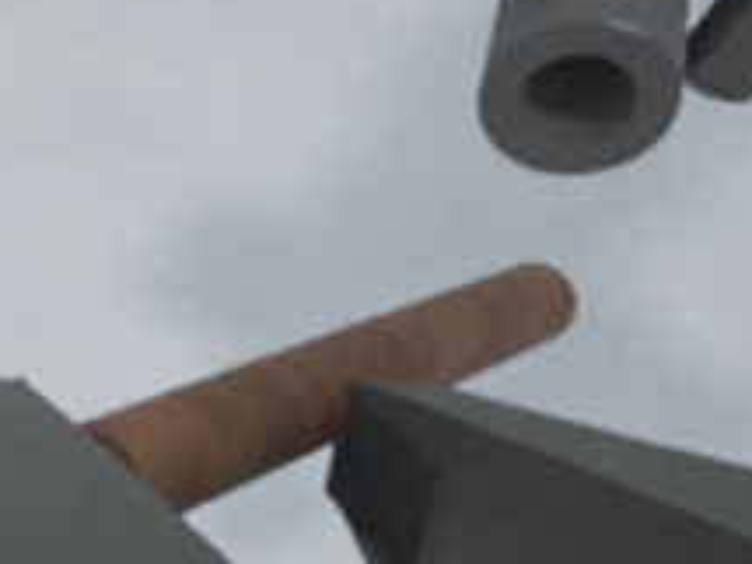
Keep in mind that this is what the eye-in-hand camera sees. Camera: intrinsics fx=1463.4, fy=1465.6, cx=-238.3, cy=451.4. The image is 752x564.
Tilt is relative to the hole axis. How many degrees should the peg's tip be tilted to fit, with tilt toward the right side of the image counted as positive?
-17.3°
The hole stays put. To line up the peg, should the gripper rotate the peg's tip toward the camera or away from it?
Rotate the tip 29.0° toward the camera.
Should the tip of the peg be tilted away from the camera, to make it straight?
No
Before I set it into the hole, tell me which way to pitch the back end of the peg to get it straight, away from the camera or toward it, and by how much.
Away from the camera by 29.0°
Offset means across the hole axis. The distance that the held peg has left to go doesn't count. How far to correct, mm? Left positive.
-1 mm
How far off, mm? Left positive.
1 mm
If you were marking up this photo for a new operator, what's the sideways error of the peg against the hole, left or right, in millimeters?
Left, 1 mm
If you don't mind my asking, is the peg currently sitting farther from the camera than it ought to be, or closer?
farther
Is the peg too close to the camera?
No.
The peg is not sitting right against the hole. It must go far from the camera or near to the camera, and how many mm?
Near to the camera, by 16 mm.
